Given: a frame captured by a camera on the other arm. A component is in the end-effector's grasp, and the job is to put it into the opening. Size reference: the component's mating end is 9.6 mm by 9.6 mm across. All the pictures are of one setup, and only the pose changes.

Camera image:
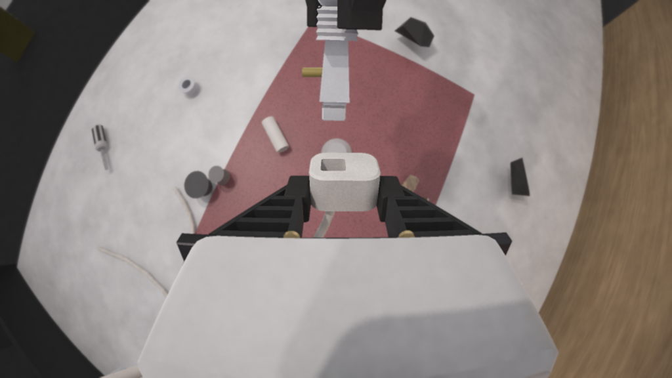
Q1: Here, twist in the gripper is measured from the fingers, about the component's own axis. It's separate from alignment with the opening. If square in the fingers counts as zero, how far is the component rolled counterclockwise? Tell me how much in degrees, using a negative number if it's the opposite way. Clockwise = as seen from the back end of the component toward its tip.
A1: -22
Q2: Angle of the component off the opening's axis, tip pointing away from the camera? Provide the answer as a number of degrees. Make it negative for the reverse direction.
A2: -2
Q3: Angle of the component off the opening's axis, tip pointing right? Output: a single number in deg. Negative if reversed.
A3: -2
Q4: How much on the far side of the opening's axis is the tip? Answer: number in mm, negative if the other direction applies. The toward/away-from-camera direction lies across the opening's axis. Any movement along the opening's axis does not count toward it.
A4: +10.2
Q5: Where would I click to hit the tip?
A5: (333, 117)
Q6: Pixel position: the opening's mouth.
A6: (333, 164)

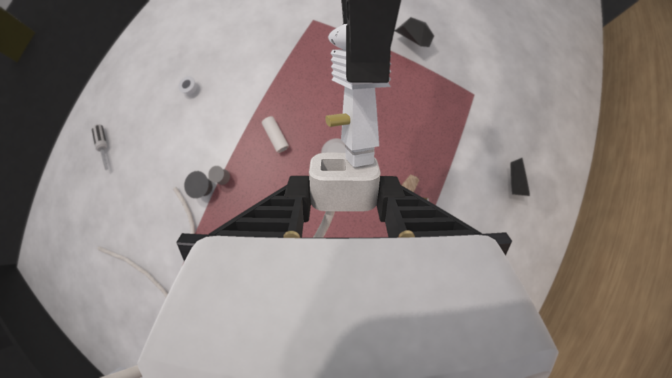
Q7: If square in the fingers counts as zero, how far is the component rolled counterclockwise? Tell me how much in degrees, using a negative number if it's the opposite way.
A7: +18
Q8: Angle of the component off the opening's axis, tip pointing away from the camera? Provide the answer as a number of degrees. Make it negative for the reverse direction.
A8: -2
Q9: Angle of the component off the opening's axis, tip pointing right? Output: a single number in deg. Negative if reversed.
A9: +3
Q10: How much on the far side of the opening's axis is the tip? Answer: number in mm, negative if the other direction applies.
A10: +1.2
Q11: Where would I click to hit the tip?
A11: (359, 161)
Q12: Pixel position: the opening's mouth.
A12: (333, 164)

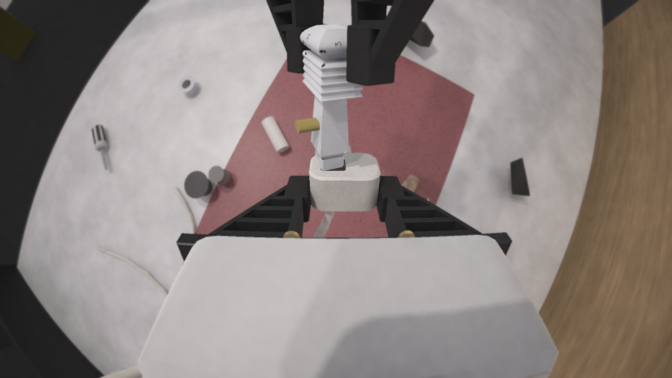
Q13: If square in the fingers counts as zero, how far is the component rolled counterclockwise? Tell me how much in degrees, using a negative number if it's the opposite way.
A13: -20
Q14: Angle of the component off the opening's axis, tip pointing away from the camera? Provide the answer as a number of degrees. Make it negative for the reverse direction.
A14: +6
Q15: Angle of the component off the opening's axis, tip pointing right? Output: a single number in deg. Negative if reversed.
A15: -1
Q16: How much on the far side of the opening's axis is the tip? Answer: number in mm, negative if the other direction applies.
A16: +0.2
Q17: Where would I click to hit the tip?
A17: (329, 162)
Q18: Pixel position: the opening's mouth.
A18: (333, 164)

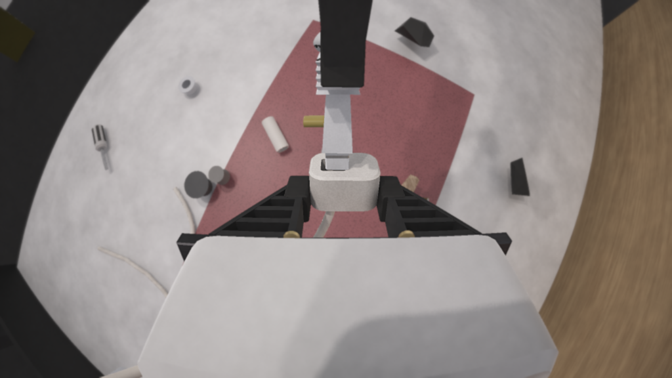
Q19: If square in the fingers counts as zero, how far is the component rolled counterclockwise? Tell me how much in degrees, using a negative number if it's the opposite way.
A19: 0
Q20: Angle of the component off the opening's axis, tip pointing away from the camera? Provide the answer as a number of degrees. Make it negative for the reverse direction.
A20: 0
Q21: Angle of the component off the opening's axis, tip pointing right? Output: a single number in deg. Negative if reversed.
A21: 0
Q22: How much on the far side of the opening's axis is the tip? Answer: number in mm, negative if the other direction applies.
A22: -0.1
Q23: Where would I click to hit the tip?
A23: (336, 164)
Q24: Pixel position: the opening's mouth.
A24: (333, 164)

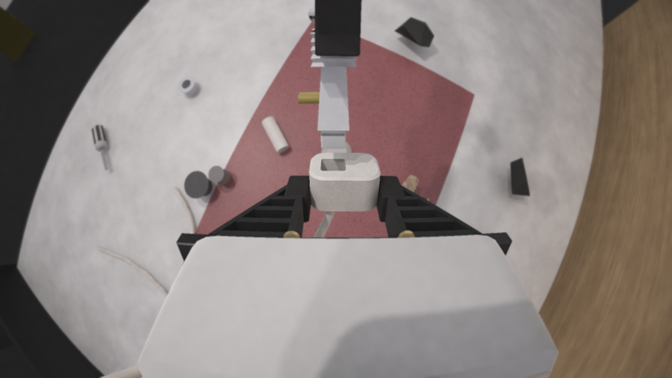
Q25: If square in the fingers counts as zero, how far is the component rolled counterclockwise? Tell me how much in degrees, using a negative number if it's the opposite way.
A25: 0
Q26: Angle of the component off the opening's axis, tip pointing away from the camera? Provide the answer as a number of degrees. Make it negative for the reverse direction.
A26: 0
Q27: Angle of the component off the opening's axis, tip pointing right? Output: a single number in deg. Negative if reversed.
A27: 0
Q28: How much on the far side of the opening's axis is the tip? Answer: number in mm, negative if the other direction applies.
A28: 0.0
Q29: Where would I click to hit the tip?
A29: (333, 143)
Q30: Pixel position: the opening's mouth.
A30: (333, 164)

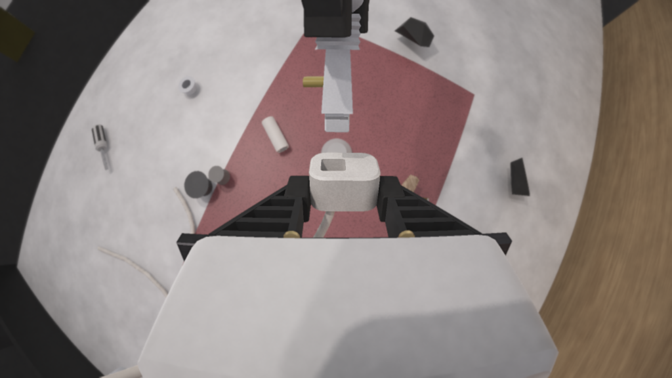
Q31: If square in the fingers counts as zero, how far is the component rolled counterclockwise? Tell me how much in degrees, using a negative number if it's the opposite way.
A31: +14
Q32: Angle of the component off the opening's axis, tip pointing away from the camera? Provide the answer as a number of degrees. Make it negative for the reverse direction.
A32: 0
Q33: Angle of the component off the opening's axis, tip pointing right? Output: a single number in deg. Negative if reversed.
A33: 0
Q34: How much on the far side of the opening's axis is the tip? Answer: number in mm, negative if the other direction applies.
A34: +3.8
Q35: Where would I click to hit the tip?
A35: (337, 127)
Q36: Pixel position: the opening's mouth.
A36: (333, 164)

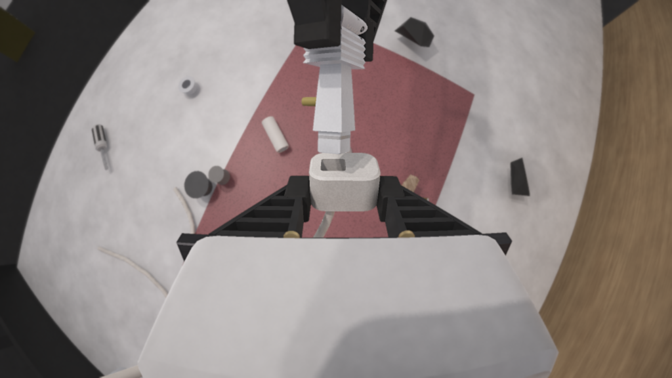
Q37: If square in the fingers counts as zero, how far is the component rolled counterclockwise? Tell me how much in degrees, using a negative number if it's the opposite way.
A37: 0
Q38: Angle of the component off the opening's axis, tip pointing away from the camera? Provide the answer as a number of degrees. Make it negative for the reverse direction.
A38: -18
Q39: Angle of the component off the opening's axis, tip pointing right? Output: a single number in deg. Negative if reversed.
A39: -1
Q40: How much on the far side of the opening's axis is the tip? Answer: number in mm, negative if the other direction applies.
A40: -6.6
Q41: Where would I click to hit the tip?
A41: (334, 151)
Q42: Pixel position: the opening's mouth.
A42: (333, 164)

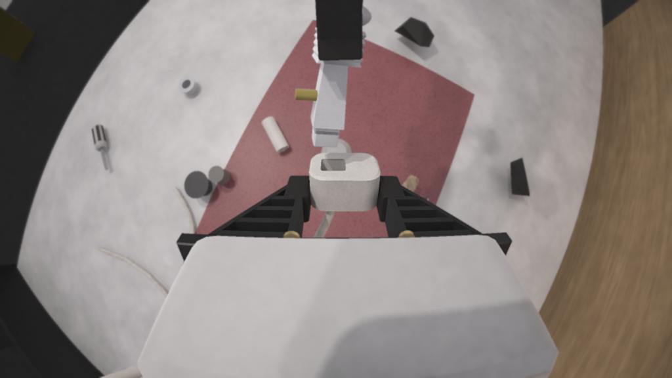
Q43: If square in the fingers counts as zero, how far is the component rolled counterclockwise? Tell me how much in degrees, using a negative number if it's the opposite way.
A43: +8
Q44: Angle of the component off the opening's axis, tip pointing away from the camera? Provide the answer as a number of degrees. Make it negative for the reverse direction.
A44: -1
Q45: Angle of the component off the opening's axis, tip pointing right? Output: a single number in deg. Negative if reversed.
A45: -7
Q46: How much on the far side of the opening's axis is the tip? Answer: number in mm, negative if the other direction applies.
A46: +0.2
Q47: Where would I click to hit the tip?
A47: (324, 142)
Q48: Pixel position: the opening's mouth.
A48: (333, 164)
